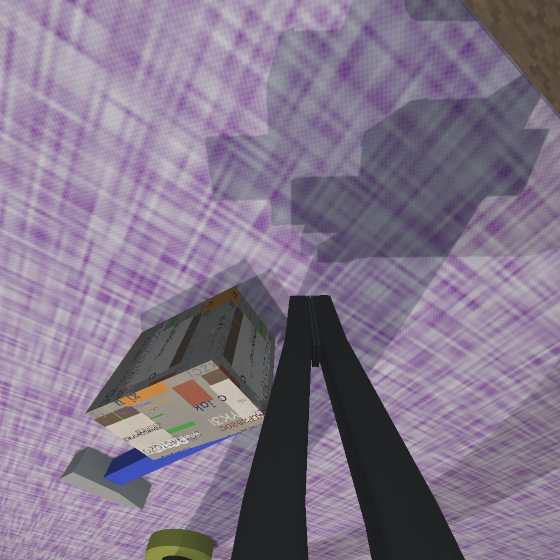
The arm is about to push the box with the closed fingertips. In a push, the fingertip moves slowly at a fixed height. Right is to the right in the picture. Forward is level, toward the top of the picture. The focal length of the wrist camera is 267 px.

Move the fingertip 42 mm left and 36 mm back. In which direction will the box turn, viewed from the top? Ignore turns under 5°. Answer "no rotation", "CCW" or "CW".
no rotation
